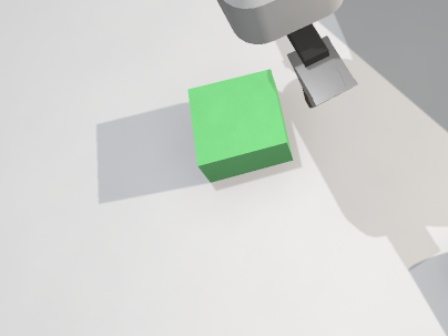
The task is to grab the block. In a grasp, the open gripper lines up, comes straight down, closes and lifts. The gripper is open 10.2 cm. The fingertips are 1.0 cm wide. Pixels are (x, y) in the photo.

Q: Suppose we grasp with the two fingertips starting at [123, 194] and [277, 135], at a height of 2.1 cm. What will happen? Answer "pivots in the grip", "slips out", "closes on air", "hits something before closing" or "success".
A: hits something before closing
